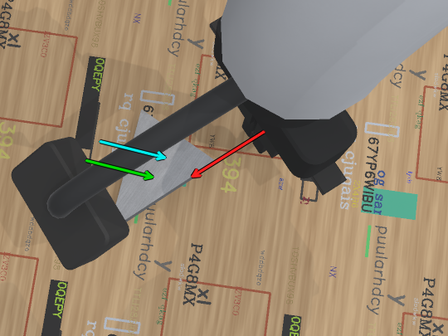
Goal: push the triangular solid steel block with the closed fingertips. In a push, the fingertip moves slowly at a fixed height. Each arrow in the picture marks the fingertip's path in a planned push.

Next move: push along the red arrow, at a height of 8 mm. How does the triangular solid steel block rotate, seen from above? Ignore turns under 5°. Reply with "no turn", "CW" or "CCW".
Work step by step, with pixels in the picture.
The push goes from [263, 131] to [192, 176].
In the picture, it goes mostly left.
The center of mass is at [155, 168].
The push's line passes below the center of mass.
Pushing left, below the center of mass, turns it clockwise.
Answer: CW
